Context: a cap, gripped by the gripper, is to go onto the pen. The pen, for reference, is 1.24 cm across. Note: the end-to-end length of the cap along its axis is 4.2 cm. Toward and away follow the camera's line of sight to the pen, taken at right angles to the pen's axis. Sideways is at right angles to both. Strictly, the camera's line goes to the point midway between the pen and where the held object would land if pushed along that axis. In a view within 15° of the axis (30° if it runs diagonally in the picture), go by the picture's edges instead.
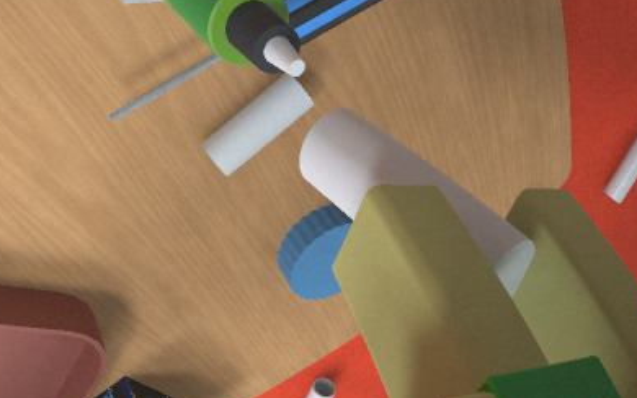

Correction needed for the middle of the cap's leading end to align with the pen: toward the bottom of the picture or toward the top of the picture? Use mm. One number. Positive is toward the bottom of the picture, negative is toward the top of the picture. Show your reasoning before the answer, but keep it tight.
Leading end at (331, 146), pen at (296, 68)
Gap along the axis ≈ 17.3 mm
Pushed straight on, it lands at (288, 99)
Its miss has a component of 28.1 px toward the bottom of the picture
Scale that way ≈ 4.92 px/mm
Offset = 28.1 / 4.92 = 5.7 mm
=> -5.7

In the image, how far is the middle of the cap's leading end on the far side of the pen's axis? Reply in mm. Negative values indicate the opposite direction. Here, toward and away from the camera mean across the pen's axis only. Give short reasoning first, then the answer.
Leading end at (331, 146), pen at (296, 68)
Gap along the axis ≈ 17.3 mm
Pushed straight on, it lands at (288, 99)
Its miss has a component of 15.1 px further from the camera
Scale that way ≈ 3.83 px/mm
Offset = 15.1 / 3.83 = 3.9 mm
=> 3.9

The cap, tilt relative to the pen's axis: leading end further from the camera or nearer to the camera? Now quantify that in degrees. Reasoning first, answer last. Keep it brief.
Leading end at (331, 146)
10 mm back along its center line: (367, 173)
If it were straight, that would be at (359, 178)
The difference has a component of 2.6 px further from the camera
At about 3.67 px/mm, that's 2.6 / 3.67 = 0.7 mm
Its tail end leans asin(0.7 / 10) = 4° that way, so its leading end points nearer to the camera
=> Nearer, 4 deg

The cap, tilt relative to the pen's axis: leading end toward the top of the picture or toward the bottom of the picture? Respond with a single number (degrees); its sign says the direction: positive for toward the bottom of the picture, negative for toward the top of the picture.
9
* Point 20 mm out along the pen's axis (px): (350, 120)
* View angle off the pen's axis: 40 deg
